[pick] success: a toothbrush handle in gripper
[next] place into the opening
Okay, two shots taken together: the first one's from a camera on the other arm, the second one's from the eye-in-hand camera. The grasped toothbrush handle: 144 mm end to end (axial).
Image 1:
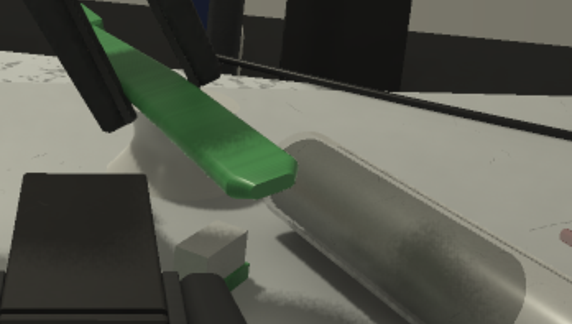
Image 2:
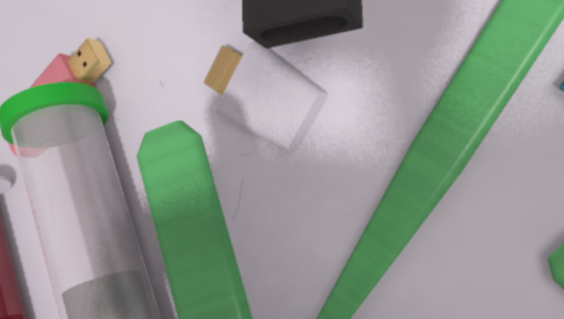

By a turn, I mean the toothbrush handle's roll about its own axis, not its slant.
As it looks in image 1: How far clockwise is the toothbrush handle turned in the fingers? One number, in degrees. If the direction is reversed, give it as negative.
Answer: 17
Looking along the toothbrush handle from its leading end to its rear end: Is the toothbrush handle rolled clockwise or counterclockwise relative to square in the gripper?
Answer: Clockwise
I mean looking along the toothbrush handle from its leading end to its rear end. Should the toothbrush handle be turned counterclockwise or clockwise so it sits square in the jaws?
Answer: Counterclockwise
